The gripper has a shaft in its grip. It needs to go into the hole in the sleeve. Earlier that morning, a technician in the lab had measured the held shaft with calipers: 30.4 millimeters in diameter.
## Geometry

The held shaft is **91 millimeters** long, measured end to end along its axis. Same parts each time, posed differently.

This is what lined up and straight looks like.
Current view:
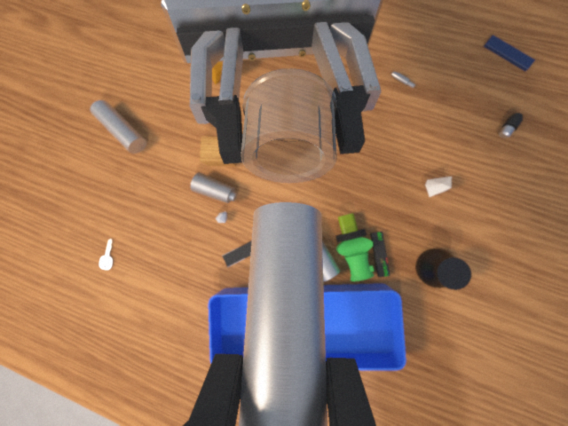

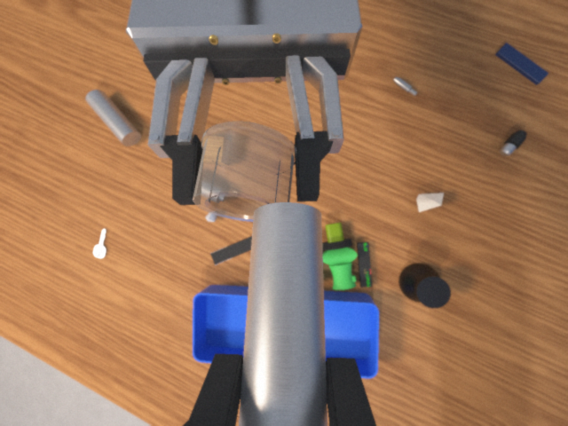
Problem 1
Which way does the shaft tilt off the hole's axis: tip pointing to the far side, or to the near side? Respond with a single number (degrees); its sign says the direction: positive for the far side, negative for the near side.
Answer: 4.6

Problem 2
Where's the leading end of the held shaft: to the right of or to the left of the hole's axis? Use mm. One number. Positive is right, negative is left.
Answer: 21.6
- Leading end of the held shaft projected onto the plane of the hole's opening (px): (288, 208)

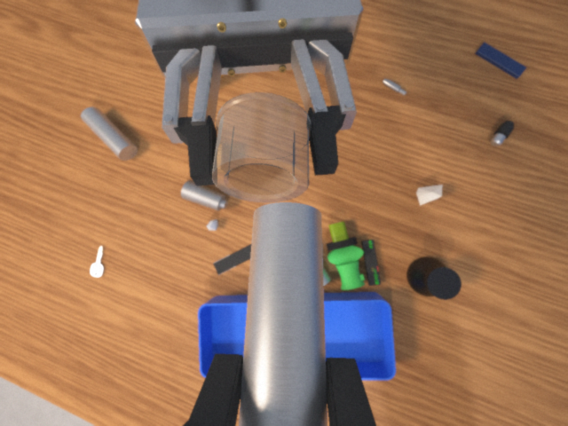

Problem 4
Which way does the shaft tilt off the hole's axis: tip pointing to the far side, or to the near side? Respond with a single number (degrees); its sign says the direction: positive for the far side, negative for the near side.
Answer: 0.0

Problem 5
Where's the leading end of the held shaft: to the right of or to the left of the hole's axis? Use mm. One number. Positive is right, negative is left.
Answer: 12.9
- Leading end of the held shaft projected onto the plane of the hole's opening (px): (288, 182)
